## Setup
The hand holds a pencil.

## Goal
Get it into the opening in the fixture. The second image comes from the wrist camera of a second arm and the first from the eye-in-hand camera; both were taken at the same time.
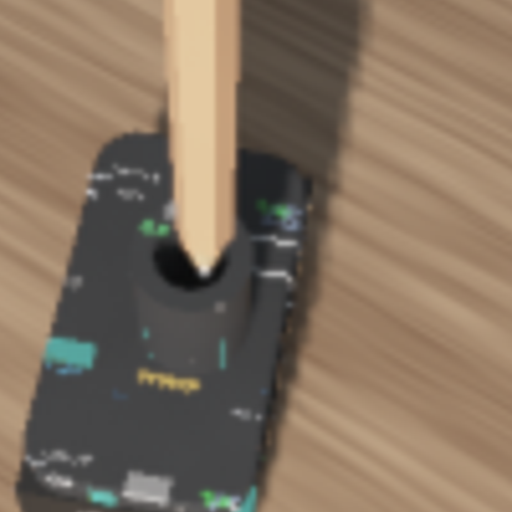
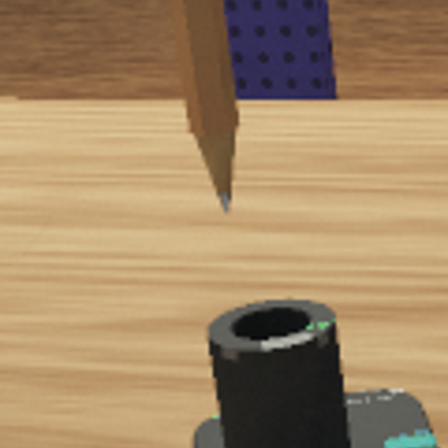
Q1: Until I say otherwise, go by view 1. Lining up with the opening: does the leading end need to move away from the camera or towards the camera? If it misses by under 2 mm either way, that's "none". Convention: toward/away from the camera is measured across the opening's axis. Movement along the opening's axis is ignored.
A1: away
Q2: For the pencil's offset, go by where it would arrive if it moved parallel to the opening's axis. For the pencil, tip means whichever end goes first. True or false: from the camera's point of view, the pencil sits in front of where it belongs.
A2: True
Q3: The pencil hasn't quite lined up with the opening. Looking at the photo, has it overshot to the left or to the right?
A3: It has overshot to the right.
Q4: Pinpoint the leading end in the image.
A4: (205,271)
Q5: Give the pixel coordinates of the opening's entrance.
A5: (191,254)
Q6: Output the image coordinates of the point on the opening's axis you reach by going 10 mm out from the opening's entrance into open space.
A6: (190,230)
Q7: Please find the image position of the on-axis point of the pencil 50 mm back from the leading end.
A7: (202,113)
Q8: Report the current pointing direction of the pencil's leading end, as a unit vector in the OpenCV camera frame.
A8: [-0.03, 0.39, 0.92]
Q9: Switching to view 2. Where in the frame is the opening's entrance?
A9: (271,323)
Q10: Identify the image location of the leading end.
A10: (226,212)
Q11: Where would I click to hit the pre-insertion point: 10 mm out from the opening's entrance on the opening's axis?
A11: (263,270)
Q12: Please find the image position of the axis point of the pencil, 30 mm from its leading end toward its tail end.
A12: (202,41)
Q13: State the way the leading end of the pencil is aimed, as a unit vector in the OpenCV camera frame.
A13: [0.10, 0.89, 0.45]
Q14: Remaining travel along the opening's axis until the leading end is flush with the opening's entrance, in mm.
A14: 17.6 mm
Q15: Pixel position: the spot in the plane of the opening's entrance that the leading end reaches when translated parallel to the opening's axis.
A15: (240,305)
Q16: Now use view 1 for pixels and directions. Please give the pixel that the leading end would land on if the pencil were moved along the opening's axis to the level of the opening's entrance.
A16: (205,312)
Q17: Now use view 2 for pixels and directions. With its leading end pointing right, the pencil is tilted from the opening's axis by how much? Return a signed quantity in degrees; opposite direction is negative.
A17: 0
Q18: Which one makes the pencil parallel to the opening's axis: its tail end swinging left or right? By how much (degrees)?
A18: 0°
